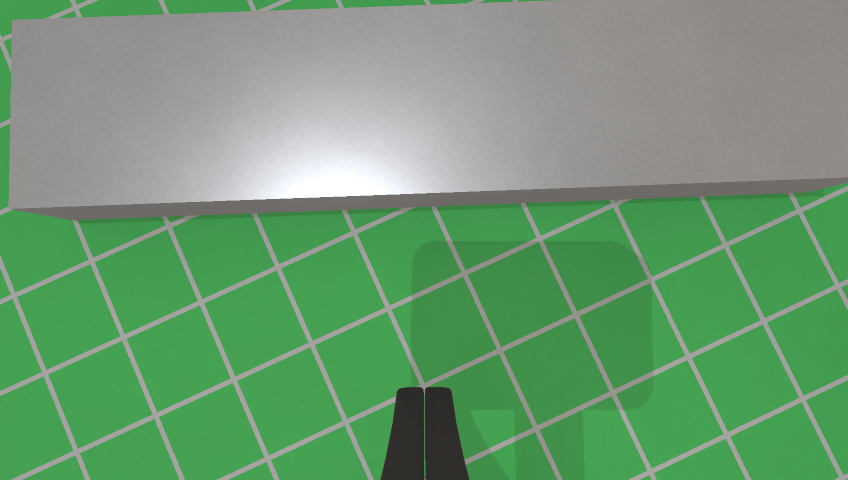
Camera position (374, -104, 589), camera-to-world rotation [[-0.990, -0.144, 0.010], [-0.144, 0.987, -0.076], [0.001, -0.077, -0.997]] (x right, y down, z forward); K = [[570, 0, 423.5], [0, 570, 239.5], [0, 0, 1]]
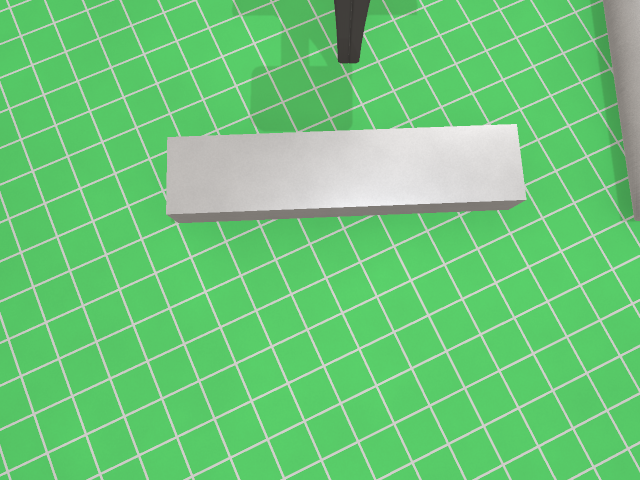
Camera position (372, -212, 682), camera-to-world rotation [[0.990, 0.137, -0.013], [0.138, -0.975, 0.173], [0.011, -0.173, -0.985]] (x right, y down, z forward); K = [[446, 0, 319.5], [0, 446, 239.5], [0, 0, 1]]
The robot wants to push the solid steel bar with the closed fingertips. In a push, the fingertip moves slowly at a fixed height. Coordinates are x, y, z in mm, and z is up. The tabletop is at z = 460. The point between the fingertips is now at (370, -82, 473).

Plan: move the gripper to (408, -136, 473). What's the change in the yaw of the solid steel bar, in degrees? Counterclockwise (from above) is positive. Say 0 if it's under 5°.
-15
